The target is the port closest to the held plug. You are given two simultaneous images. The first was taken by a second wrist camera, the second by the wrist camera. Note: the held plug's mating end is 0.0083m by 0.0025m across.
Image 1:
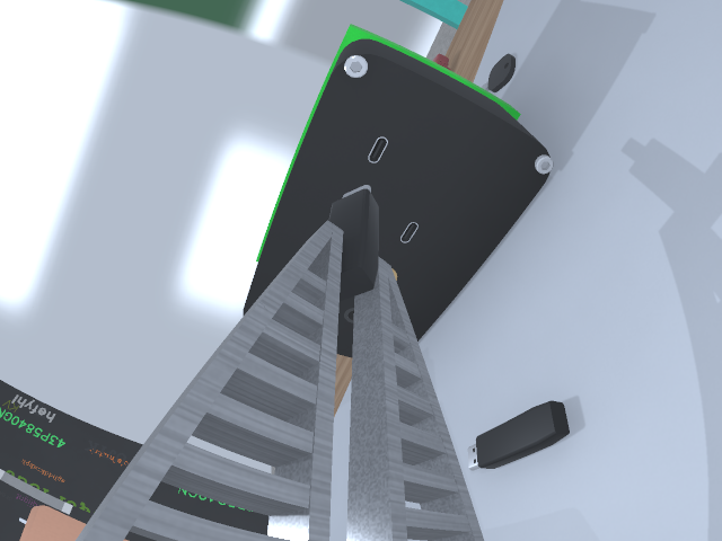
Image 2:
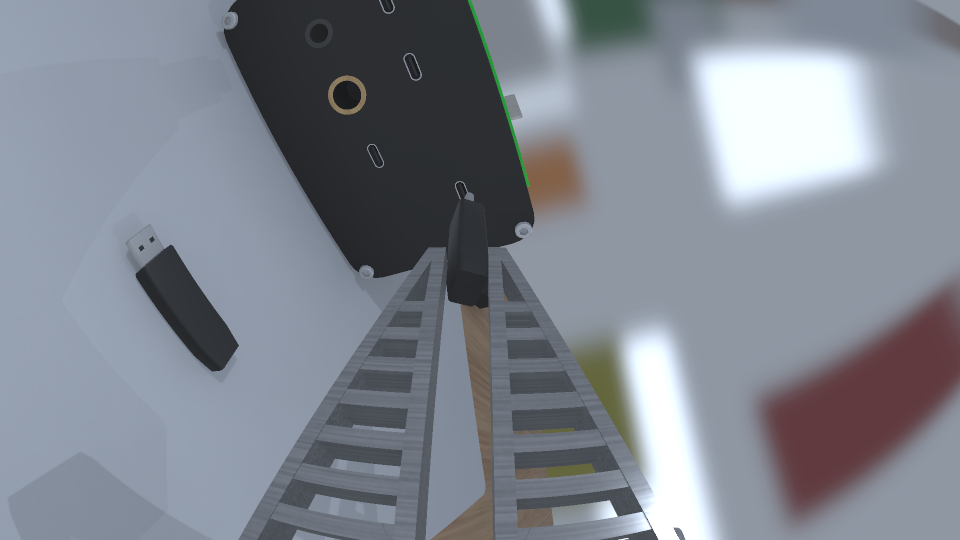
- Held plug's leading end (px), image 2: (466, 204)
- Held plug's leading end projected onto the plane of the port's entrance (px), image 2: (468, 175)
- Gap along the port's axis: 21.3 mm

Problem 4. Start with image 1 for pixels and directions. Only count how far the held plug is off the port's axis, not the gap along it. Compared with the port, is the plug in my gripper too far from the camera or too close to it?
It's too far from the camera.

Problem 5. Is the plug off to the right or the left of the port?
It's off to the left.

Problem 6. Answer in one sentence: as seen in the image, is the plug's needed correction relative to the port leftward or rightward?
Its needed correction is rightward.
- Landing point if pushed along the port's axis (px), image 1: (357, 160)

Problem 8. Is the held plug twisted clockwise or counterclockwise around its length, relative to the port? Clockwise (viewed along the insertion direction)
Clockwise
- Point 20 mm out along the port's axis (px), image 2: (460, 221)
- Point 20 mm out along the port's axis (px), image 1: (380, 178)
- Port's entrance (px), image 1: (377, 150)

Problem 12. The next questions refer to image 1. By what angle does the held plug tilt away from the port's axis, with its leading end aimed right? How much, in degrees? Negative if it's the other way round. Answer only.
2

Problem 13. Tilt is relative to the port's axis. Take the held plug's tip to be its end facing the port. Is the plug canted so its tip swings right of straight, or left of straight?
Right
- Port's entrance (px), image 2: (462, 192)
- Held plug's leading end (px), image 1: (356, 192)
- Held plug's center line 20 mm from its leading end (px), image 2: (466, 242)
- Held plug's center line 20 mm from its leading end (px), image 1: (352, 234)

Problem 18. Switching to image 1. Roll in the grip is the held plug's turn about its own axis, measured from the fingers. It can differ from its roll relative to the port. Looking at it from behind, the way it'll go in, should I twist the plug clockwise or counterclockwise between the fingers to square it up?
counterclockwise

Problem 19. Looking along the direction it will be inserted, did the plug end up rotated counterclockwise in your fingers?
No

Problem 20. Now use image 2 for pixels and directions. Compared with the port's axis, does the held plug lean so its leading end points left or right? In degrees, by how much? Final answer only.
2 degrees left

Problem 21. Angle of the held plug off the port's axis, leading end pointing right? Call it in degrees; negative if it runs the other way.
-2

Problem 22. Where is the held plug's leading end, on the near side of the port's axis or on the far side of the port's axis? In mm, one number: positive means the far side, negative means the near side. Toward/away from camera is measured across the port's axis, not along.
-7.1
